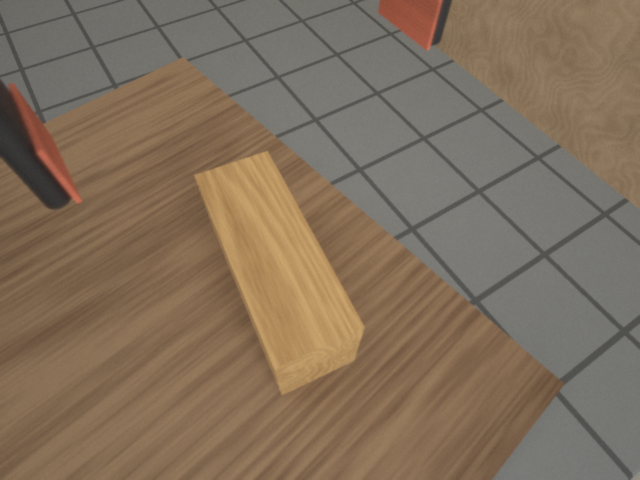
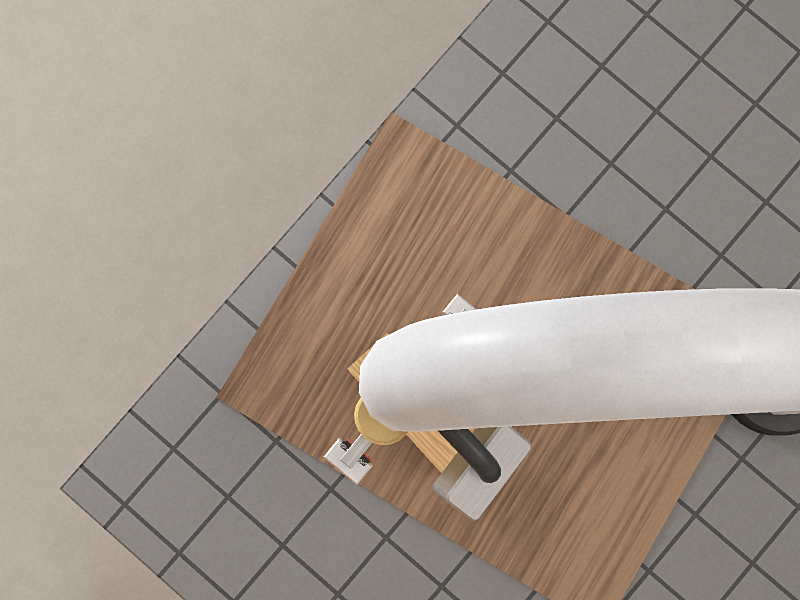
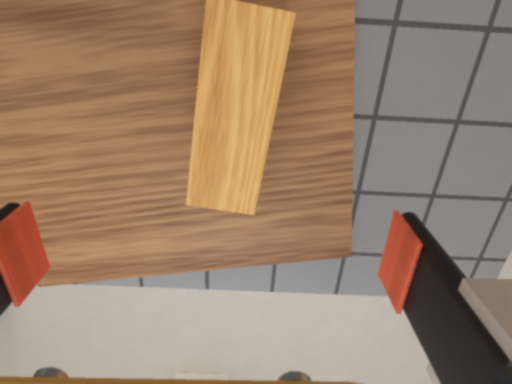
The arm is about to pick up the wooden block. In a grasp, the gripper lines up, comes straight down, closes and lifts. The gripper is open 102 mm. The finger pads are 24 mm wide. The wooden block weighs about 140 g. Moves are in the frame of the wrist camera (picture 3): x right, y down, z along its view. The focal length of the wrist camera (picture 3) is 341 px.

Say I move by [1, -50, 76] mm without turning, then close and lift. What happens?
The fingers miss it, and close on air.

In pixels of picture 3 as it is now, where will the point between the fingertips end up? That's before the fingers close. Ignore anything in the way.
[234, 123]

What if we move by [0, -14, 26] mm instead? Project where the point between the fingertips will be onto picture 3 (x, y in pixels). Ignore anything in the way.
[223, 193]

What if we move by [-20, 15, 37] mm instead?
[175, 263]
